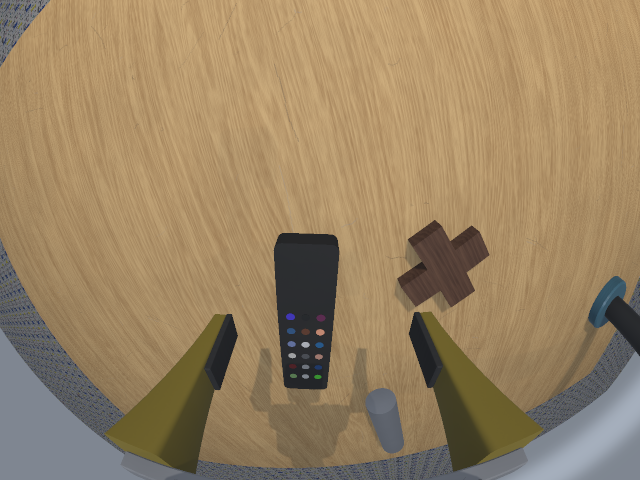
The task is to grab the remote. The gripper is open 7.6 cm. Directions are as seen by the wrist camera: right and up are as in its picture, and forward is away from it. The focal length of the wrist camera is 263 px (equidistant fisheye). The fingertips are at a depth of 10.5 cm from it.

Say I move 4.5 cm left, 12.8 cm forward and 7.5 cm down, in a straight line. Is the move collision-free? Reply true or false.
false
